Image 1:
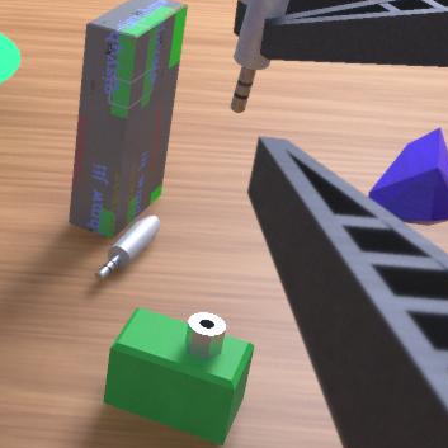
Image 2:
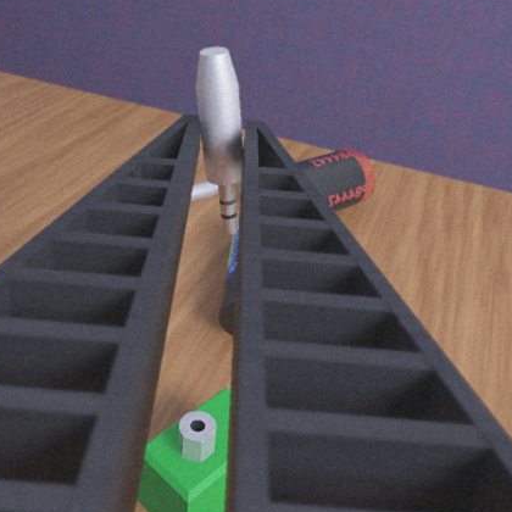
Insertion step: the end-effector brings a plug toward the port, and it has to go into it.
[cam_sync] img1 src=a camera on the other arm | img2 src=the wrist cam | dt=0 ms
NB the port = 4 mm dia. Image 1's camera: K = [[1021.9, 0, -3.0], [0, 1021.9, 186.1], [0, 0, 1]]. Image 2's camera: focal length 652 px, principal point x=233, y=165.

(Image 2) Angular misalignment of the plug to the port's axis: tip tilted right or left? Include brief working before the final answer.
Tip at x=230, y=231
30 mm back along its center line: x=218, y=105
If it were straight, that would be at x=242, y=105
The difference has a component of 23.1 px left
At about 4.97 px/mm, that's 23.1 / 4.97 = 4.6 mm
Its rear end leans asin(4.6 / 30) = 9° that way, so its tip points right
Final answer: Right
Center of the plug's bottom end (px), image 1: x=236, y=110
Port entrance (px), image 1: x=207, y=324
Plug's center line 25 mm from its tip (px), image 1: x=263, y=17
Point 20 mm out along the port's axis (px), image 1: x=218, y=261
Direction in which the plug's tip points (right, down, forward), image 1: [-0.10, 0.78, 0.62]
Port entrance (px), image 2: x=197, y=425
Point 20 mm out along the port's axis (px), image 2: x=202, y=369
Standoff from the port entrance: 61.3 mm
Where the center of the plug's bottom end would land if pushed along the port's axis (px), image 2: x=212, y=427
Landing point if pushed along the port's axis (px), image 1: x=200, y=315
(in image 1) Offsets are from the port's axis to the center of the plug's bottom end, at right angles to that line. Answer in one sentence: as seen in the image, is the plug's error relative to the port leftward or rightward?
Its error is leftward.
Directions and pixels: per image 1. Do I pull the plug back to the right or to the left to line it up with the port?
right
